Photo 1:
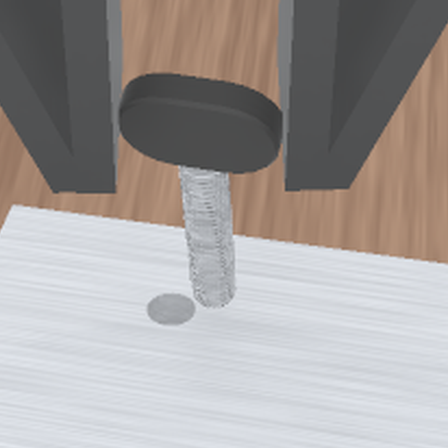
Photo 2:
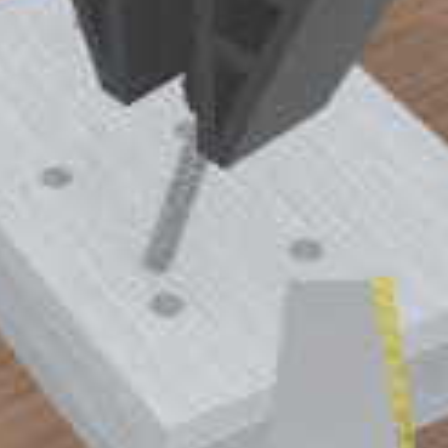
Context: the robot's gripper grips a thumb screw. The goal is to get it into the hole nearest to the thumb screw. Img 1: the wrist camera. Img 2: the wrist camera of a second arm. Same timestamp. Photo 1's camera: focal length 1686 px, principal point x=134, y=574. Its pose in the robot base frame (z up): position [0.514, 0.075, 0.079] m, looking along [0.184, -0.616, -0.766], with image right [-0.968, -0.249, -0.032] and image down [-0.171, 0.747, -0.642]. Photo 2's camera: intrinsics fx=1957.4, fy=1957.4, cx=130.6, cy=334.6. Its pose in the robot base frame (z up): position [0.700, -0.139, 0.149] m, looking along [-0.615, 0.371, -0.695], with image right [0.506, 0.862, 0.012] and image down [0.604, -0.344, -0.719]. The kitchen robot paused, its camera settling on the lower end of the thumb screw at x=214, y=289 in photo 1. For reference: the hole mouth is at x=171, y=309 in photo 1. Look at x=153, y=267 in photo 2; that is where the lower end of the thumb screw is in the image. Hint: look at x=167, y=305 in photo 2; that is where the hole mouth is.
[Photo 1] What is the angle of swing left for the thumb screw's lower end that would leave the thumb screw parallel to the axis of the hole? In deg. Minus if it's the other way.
+3
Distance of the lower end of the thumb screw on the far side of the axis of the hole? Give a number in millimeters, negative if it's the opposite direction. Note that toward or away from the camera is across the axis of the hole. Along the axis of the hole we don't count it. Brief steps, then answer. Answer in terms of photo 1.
Photo 1: lower end at x=214, y=289, hole at x=171, y=309
Photo 2: lower end at x=153, y=267, hole at x=167, y=305
Let g be the gap along the axis, d the offset away from photo 1's camera, and s the offset to the right in photo 1
s ≈ 3.9 mm
In photo 1 it looks 1.6 mm out along the axis: 0.75 g + 0.66 d - 0.01 s = 1.6
In photo 2 it looks 4.9 mm out along the axis: 0.73 g - 0.49 d + 0.48 s = 4.9
Solving: g = 3.3 mm, d = -1.3 mm
Final answer: -1.3
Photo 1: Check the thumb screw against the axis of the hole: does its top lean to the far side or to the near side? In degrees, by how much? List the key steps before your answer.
If it were straight, the thumb screw would be seen about 50° from end-on
It's seen about 28° from end-on
Its top leans 50 - 28 = 22° to the near side, so its lower end points to the far side
Final answer: Near side, 22 degrees
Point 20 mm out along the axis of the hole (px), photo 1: x=167, y=124
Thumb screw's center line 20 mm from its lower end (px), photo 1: x=203, y=169
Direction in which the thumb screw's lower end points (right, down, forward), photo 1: [0.09, 0.31, 0.95]
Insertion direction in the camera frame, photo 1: [0.03, 0.64, 0.77]
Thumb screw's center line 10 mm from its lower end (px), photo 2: x=178, y=201
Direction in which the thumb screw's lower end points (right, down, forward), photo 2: [-0.31, 0.82, 0.49]
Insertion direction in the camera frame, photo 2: [-0.01, 0.72, 0.70]
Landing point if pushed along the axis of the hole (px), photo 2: x=153, y=285
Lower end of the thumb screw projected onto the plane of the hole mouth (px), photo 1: x=214, y=317
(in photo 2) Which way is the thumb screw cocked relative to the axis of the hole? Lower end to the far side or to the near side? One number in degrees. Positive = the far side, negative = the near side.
-14
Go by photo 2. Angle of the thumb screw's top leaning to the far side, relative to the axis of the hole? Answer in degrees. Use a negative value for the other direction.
+14
